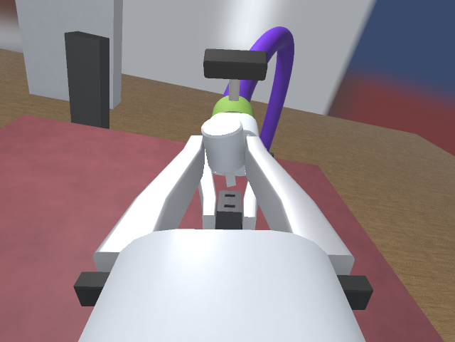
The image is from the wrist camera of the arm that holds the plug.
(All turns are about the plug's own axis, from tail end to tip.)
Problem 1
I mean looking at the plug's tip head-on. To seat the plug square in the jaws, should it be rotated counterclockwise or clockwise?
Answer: counterclockwise
